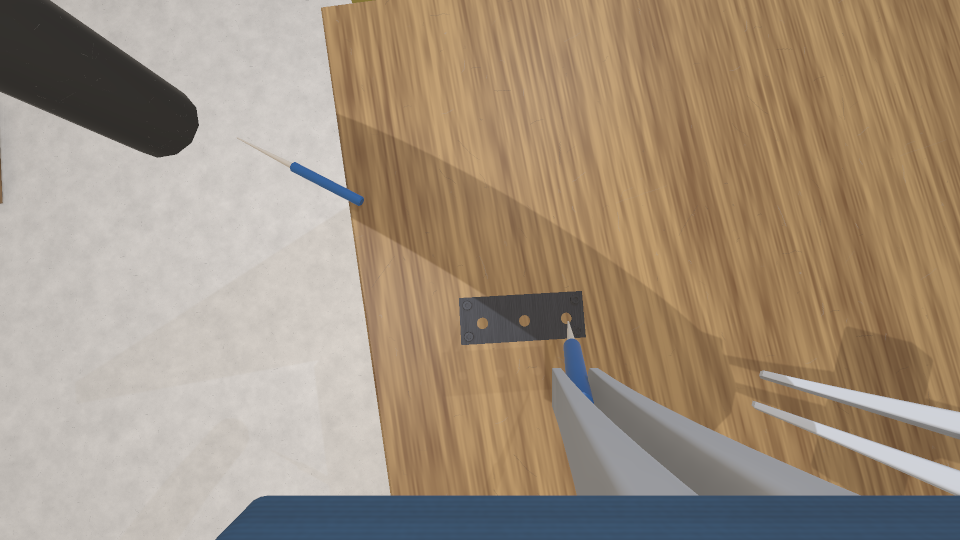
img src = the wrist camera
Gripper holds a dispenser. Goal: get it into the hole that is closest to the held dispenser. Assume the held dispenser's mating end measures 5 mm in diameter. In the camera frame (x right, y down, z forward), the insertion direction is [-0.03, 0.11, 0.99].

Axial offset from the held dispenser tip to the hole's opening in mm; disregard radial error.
Can't tell exactly from this far: probably 6 to 33 mm. A closer look would help.
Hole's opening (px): [566, 318]
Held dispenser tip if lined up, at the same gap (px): [571, 318]
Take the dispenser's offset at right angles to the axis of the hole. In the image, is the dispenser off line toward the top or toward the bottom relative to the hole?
Toward the bottom
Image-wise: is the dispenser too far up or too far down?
Too far down
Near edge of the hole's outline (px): [561, 317]
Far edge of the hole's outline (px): [572, 318]
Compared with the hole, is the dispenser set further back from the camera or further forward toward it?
Further forward
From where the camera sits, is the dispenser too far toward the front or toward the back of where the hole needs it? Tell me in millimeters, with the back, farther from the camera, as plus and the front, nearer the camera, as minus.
-1.9 mm
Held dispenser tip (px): [568, 321]
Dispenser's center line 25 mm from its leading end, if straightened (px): [579, 323]
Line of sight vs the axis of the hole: 15°
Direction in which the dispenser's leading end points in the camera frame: [0.20, -0.10, 0.97]
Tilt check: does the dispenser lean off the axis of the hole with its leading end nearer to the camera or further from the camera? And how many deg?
Further, 12°
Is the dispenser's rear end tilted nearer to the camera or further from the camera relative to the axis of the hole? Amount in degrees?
Nearer, 12°
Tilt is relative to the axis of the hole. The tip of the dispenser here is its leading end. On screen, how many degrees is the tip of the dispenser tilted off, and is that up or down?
13°, up
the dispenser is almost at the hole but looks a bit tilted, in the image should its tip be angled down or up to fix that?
its tip should be angled down.
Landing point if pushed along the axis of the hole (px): [563, 320]
